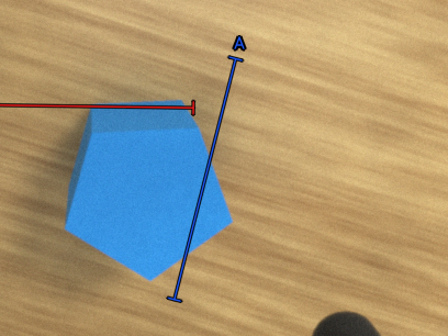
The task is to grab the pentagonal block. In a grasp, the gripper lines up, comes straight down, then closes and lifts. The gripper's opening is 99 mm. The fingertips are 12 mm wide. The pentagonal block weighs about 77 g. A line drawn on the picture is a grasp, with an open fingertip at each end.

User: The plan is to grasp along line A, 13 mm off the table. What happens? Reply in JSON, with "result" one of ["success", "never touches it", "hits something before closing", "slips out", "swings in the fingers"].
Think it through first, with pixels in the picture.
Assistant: Open fingertips: (174, 299) and (235, 58)
Way in: clear.
The fingers overlap it by 27 mm from their tips.
They meet a corner or a slope.
That's too steep for friction to hold.
Answer: {"result": "slips out"}
